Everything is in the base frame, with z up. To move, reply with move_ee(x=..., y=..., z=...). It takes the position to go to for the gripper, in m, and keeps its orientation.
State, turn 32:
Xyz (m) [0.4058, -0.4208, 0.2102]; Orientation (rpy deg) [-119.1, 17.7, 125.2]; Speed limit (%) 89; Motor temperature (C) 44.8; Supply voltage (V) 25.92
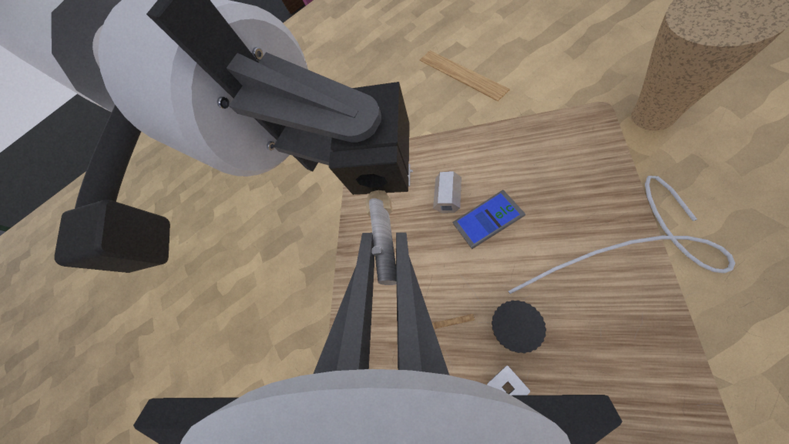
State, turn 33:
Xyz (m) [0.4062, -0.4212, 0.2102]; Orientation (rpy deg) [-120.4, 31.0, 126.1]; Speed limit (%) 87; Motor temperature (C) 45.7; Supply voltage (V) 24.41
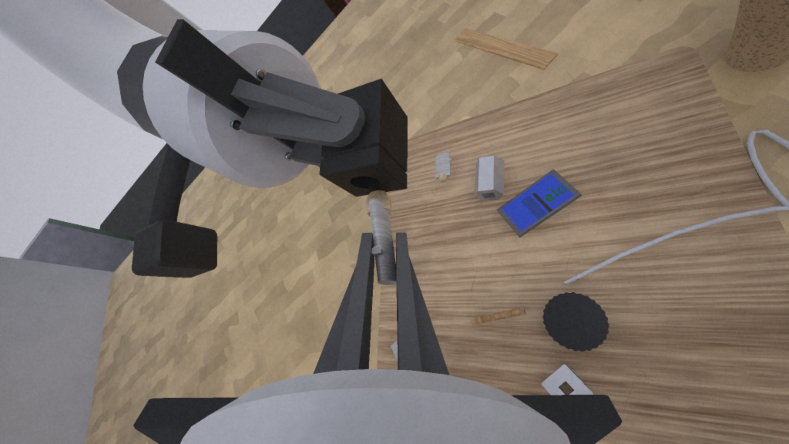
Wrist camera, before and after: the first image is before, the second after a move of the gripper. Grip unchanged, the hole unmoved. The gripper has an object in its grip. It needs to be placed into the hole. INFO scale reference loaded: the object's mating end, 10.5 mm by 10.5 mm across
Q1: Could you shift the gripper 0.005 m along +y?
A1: move_ee(x=0.4062, y=-0.4162, z=0.2102)

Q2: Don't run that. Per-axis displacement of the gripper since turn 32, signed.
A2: [0.0004, -0.0004, 0.0000]
